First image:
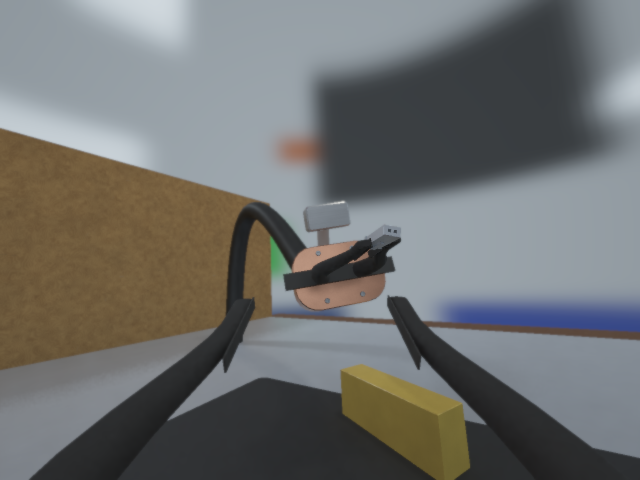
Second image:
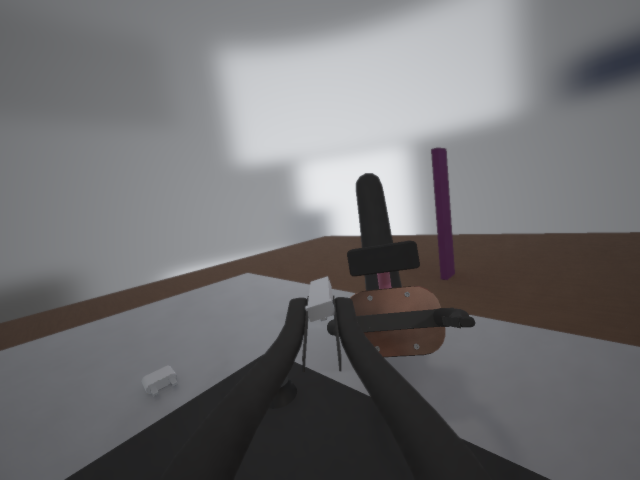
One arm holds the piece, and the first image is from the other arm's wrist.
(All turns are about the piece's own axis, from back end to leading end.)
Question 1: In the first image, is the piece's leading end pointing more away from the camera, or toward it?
Toward

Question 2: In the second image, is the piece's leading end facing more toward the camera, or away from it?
Away

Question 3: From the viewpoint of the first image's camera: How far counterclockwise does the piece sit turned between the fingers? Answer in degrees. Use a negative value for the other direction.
-18

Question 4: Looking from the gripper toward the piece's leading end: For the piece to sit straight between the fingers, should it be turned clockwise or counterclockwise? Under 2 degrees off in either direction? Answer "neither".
Clockwise
